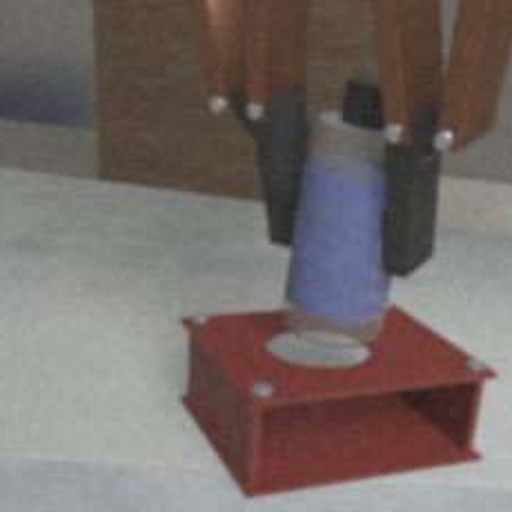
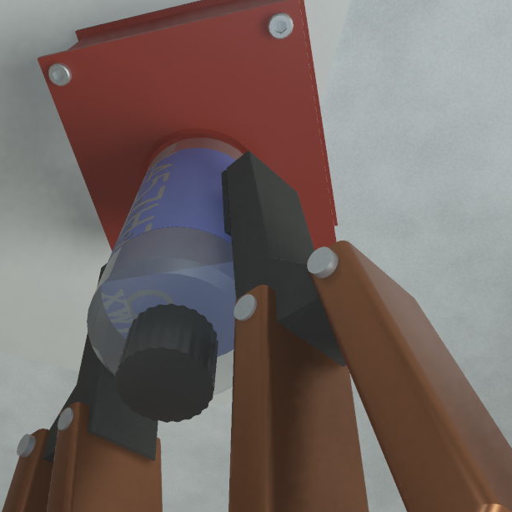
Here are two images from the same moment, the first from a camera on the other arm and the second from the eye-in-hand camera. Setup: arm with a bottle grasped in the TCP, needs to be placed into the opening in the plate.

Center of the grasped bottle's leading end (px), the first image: (329, 328)
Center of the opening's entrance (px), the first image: (318, 344)
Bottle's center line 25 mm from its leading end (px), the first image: (342, 259)
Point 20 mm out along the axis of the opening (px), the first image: (323, 289)
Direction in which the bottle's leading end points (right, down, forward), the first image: [-0.15, 0.86, 0.49]
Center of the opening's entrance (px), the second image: (200, 188)
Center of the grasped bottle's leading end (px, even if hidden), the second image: (202, 190)
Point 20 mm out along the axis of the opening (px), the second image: (189, 222)
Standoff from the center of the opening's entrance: 0.007 m
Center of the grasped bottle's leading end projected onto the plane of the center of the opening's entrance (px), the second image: (205, 180)
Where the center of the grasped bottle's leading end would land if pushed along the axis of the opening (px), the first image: (327, 346)
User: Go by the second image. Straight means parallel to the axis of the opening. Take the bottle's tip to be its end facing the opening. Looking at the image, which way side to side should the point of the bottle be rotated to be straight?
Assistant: Right
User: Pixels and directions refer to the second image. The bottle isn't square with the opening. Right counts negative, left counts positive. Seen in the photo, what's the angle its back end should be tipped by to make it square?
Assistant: 3°
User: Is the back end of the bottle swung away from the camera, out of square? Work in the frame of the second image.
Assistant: No
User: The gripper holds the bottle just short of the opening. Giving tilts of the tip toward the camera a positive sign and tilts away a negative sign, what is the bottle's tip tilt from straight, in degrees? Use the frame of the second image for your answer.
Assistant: -5°
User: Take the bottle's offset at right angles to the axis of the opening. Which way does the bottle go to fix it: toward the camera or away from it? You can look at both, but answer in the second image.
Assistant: Away from the camera, 3 mm.
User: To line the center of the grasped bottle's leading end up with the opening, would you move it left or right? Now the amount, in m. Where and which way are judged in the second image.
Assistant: Left, 0.001 m
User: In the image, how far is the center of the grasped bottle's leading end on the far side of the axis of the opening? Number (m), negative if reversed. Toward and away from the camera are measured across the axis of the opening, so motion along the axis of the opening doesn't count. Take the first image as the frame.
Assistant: -0.001
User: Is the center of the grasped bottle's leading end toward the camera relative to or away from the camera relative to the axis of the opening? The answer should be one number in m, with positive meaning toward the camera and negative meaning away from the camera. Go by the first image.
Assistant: 0.001
